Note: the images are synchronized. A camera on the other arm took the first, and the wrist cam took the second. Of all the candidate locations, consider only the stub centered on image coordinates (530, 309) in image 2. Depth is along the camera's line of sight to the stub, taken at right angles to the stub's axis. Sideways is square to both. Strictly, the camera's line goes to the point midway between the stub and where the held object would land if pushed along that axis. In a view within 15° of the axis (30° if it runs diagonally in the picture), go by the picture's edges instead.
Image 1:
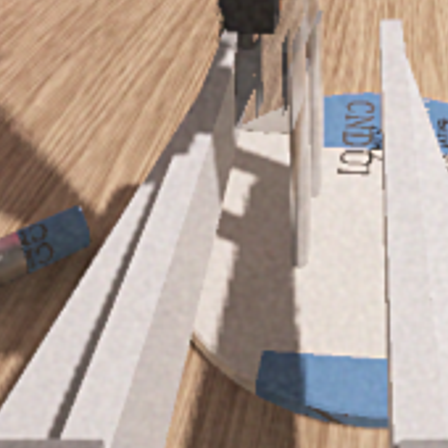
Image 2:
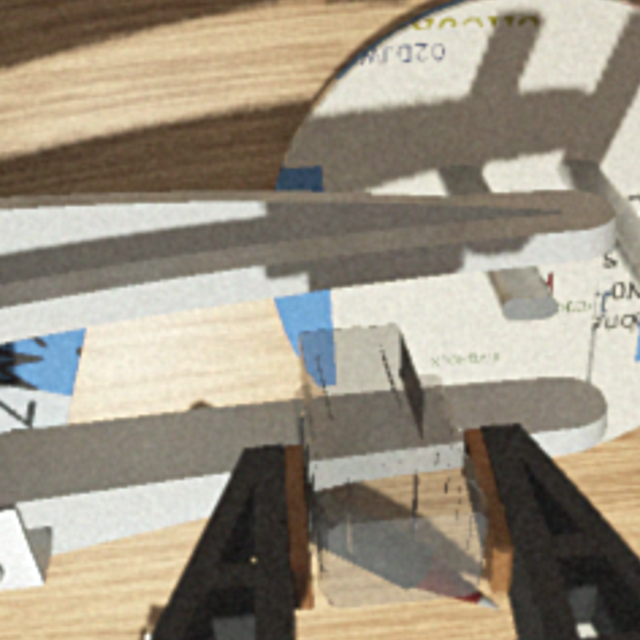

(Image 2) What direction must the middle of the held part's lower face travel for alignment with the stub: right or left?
right

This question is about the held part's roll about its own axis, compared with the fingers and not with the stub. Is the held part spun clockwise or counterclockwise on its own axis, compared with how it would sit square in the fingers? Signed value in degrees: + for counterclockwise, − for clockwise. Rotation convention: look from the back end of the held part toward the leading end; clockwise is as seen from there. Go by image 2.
-3

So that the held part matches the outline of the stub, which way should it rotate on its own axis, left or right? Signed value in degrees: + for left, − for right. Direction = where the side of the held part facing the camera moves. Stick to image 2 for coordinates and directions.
+2
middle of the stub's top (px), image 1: (299, 67)
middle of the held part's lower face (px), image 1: (272, 109)
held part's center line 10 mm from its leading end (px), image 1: (271, 59)
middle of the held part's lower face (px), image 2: (349, 355)
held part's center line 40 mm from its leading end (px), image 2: (401, 544)
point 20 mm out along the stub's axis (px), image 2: (566, 382)
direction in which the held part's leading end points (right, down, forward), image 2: [-0.05, -0.69, 0.72]
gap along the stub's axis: 9.1 mm
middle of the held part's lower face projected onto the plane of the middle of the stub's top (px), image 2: (342, 322)
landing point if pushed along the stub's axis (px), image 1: (274, 152)
